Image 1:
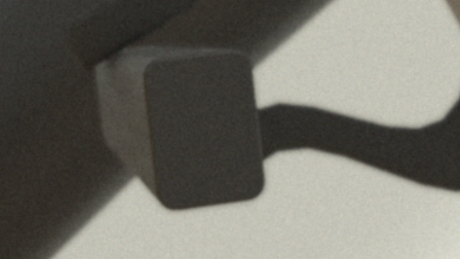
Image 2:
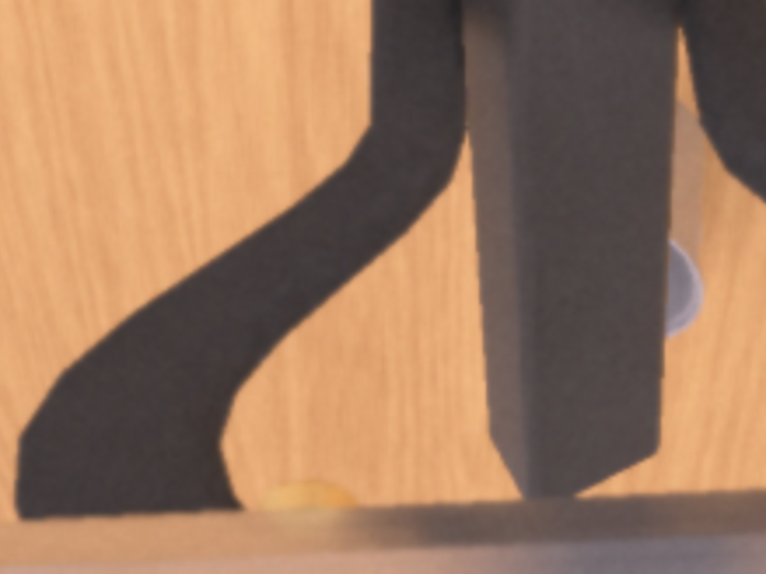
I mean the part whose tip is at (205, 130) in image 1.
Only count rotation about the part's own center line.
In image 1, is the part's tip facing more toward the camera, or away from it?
toward
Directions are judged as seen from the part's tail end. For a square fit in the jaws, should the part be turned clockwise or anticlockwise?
clockwise
